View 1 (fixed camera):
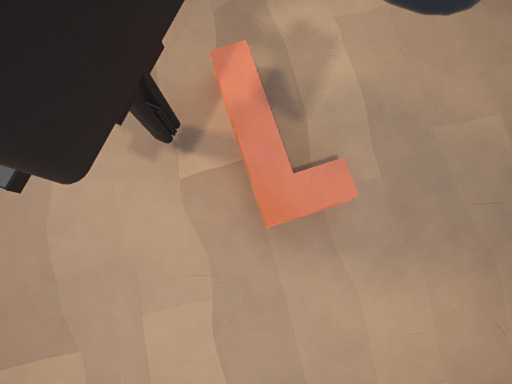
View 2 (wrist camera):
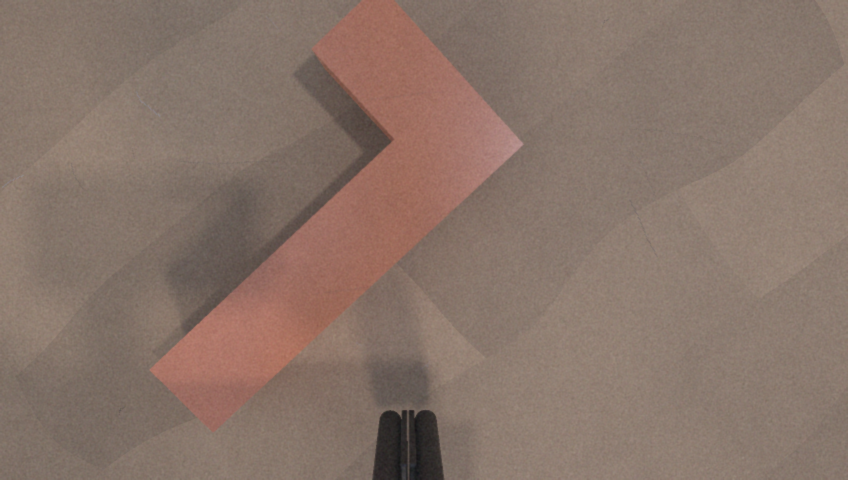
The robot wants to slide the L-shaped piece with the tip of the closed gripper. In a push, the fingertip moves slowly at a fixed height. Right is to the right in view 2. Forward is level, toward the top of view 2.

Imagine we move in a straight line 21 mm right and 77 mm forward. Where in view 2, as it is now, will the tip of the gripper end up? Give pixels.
(489, 146)

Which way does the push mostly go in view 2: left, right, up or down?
up

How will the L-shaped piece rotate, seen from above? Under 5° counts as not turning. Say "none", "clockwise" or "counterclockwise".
counterclockwise
